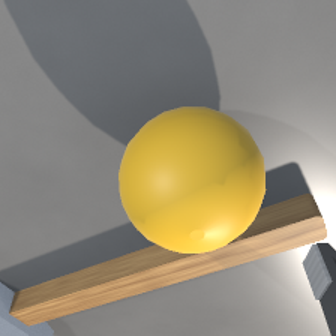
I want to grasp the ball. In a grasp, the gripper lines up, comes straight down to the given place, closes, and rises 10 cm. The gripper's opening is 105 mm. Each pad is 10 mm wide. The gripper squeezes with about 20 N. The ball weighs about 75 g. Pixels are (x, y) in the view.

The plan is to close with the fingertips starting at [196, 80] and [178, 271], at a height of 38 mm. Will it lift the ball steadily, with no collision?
Yes
